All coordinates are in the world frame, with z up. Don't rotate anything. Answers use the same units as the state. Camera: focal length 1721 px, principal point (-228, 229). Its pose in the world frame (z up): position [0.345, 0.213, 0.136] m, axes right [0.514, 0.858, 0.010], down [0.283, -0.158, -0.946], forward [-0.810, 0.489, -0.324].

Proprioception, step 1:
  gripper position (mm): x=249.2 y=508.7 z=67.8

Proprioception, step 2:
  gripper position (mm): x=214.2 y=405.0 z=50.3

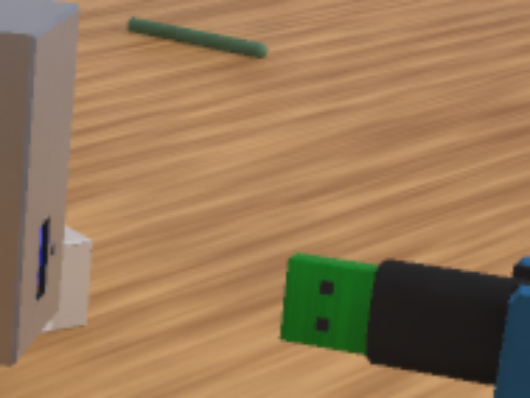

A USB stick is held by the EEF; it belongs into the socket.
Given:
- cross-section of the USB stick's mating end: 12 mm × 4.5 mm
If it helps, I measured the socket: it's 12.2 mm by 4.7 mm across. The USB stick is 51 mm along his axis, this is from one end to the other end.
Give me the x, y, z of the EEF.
x=214.2 y=405.0 z=50.3

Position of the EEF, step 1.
x=249.2 y=508.7 z=67.8
